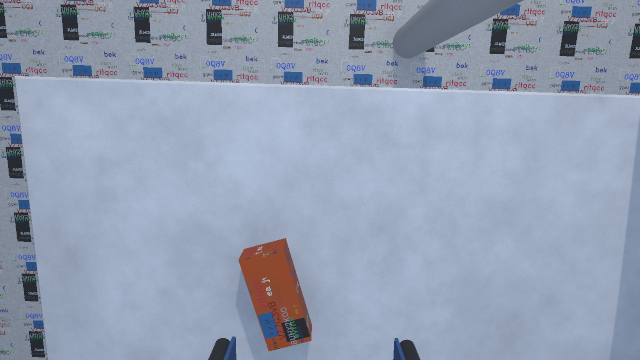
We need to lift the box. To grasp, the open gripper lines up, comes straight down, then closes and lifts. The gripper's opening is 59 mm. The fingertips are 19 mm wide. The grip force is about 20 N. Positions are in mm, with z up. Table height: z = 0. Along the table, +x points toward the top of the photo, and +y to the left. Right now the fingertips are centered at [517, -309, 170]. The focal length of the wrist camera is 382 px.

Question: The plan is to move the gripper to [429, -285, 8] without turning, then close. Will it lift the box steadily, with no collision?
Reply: Yes.

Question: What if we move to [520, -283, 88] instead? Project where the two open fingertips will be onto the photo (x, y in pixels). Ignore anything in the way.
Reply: [221, 262] and [322, 263]

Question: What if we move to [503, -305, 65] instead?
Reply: [265, 273] and [355, 274]

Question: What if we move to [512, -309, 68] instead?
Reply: [270, 262] and [362, 263]

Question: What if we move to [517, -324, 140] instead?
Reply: [283, 315] and [413, 316]

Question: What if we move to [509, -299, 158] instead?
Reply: [220, 355] and [363, 356]

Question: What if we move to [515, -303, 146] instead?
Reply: [235, 325] and [369, 326]
